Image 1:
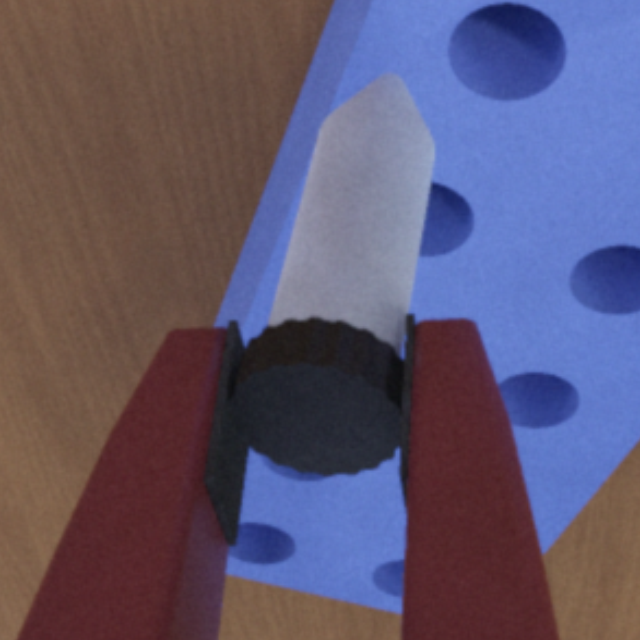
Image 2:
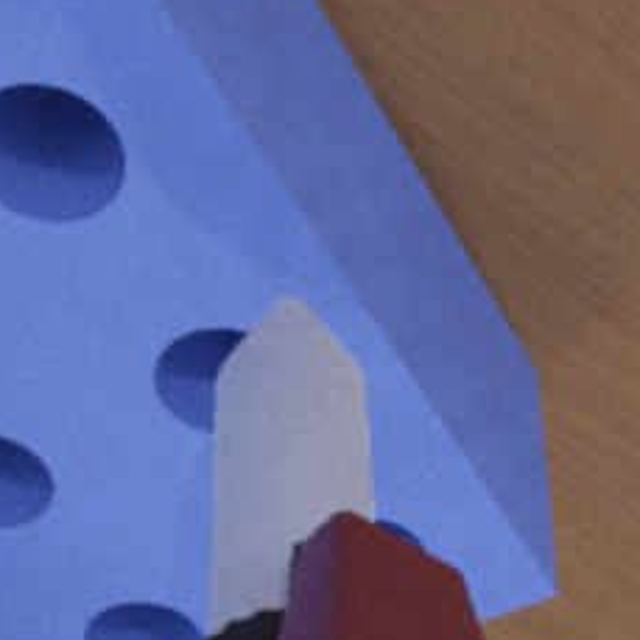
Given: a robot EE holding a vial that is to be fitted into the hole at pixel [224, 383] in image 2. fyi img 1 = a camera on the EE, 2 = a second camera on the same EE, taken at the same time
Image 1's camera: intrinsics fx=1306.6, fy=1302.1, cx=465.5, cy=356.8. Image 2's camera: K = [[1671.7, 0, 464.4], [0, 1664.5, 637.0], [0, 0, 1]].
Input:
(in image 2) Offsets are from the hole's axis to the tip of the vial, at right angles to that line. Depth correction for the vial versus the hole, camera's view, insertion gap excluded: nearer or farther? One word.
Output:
farther
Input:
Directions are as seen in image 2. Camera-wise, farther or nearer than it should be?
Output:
Nearer
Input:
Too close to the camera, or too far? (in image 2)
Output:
Too close.
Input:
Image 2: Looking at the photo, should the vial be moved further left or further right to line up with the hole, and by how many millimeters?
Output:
Further left, 6.6 mm
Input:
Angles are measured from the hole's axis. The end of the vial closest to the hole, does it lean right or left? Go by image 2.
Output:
It leans left.
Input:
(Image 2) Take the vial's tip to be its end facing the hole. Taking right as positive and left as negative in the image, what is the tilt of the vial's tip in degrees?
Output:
-2.7°
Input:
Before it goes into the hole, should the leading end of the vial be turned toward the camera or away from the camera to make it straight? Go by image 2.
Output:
toward
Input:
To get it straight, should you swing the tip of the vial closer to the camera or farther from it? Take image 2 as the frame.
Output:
closer
